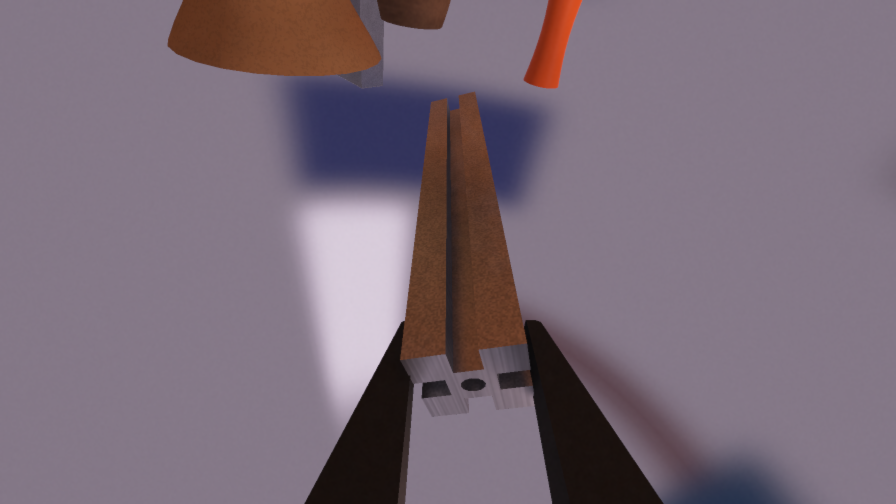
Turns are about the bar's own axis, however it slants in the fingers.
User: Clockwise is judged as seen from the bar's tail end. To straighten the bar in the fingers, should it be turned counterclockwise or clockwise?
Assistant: clockwise
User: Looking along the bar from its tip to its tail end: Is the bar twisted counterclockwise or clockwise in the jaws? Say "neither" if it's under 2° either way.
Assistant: clockwise
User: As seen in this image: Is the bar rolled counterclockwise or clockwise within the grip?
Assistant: counterclockwise
